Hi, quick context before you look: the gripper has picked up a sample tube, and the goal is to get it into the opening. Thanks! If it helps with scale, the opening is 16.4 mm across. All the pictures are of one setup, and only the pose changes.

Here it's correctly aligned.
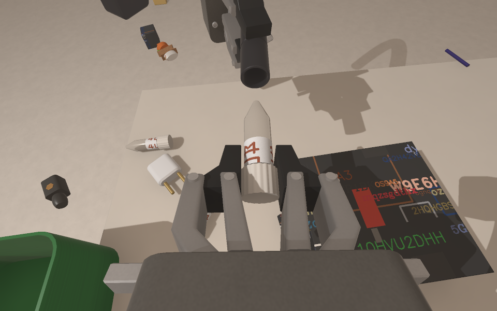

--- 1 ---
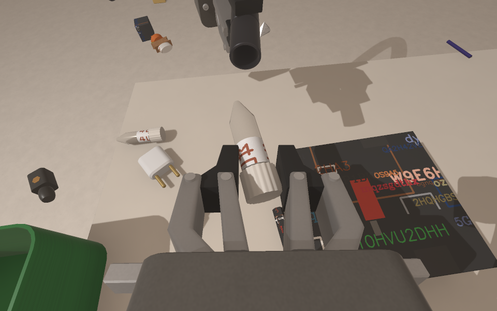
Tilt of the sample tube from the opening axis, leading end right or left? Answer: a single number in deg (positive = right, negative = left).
-14.0

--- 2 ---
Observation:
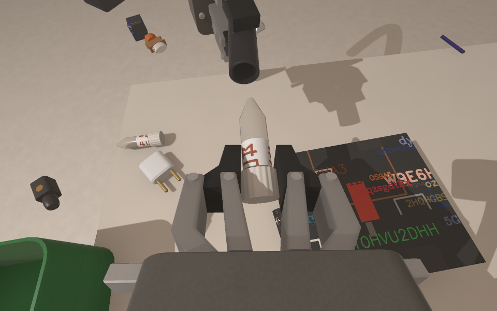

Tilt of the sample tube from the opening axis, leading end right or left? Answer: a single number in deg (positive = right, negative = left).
-2.0

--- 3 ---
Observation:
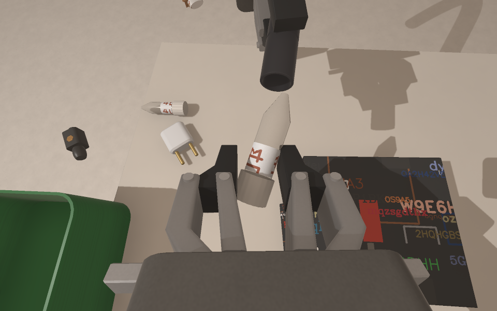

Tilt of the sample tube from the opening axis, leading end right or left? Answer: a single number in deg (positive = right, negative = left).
+11.0

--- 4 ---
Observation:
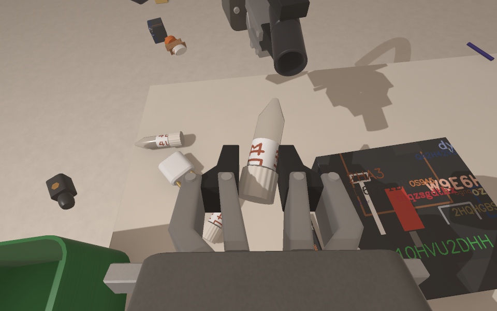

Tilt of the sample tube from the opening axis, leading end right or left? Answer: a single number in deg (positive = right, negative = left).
+14.5

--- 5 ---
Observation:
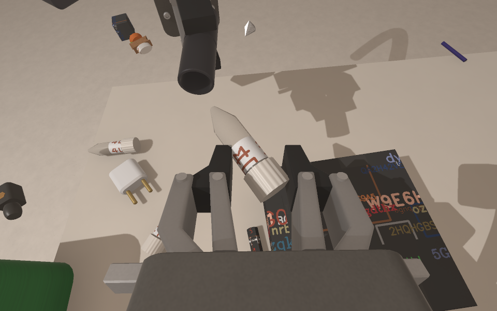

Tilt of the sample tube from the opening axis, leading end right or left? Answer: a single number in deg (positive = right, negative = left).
-33.8

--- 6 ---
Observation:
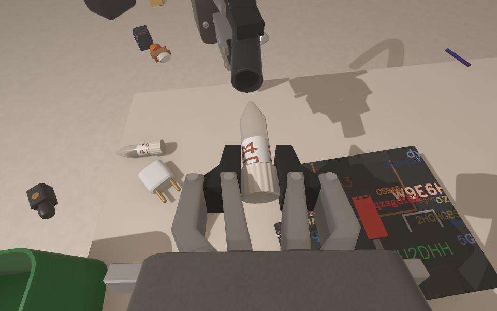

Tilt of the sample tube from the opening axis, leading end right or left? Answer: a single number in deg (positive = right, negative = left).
-3.0

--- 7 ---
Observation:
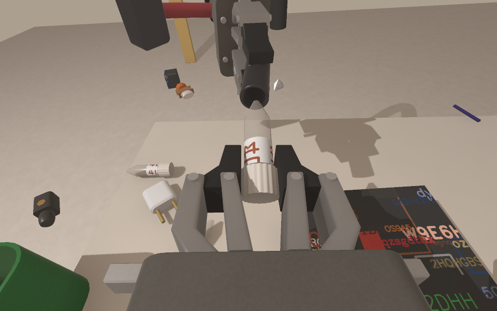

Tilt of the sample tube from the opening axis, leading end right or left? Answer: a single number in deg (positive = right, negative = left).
-6.3
